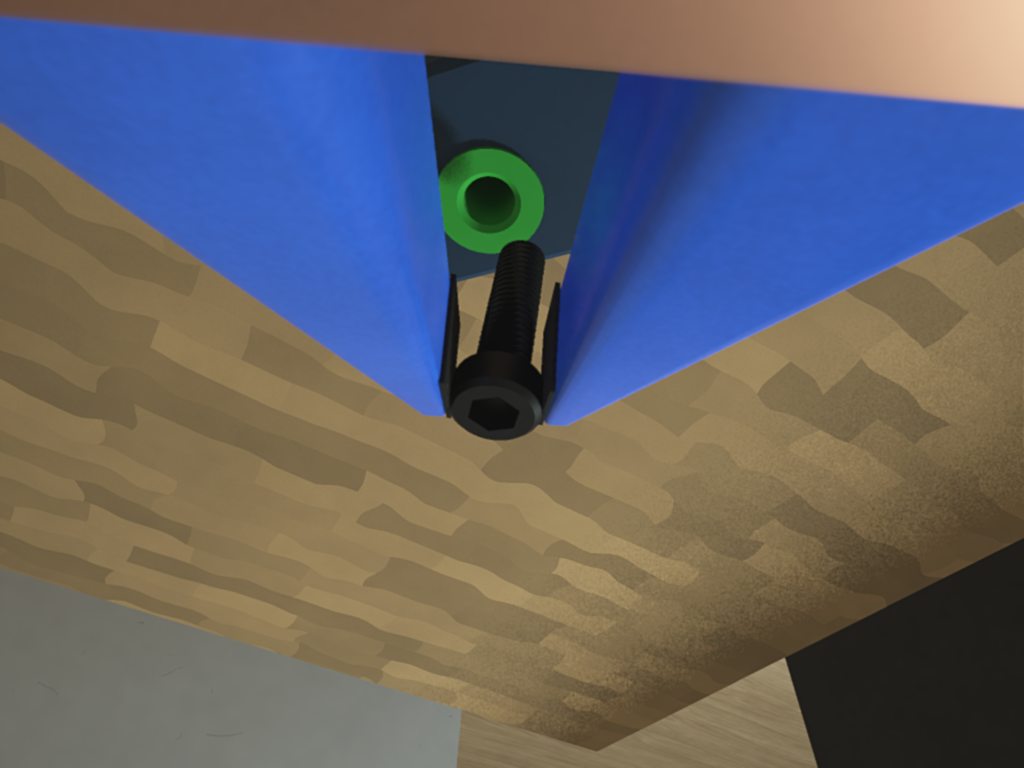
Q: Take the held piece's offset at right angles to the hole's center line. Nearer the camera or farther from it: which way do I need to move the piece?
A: Nearer the camera.

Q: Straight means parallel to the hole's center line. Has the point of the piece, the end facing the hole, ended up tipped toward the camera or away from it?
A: Toward the camera

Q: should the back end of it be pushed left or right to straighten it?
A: right

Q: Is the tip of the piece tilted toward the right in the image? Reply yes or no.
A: yes

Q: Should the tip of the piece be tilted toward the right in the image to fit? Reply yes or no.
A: no

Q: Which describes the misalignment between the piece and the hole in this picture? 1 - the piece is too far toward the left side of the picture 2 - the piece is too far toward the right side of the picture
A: 2

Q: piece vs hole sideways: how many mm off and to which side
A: 8 mm, right

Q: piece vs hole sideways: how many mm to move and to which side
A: 8 mm, left
